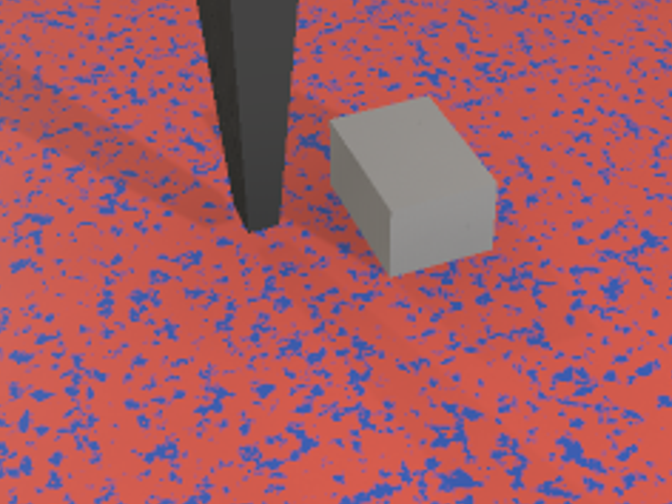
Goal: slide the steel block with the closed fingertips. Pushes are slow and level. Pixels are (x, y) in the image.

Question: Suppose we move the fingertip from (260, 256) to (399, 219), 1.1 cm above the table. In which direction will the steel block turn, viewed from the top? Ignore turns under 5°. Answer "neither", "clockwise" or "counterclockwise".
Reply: counterclockwise
